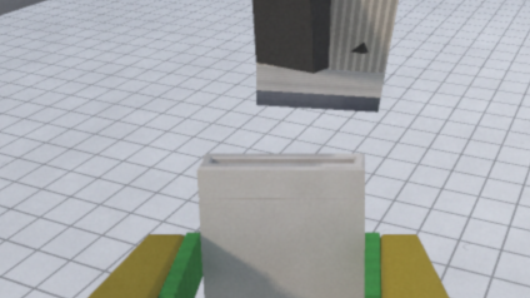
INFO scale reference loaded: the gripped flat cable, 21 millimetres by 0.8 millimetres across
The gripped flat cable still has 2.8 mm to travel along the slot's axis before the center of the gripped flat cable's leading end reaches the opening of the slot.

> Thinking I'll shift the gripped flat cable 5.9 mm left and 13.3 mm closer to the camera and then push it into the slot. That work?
No. Swing the gripped flat cable's rear end 3 degrees left and 29 degrees farther from the camera, pivoting on its leading end. Twist it 2 degrees clockwise, as seen from its rear end. Then make that move, and push it straight in.
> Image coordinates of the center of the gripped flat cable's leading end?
[317, 107]
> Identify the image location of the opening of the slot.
[282, 159]
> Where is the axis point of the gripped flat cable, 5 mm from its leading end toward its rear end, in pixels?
[319, 88]
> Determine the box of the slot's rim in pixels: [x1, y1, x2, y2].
[210, 157, 354, 162]
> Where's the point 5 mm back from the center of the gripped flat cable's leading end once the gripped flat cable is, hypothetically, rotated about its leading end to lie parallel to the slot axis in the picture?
[317, 79]
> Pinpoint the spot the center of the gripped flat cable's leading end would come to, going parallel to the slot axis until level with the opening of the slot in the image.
[318, 122]
